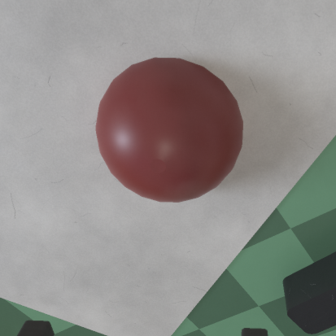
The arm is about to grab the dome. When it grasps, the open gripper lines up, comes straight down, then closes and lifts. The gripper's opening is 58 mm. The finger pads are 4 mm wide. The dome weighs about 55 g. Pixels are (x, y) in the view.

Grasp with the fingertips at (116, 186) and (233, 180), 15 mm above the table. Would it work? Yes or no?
No
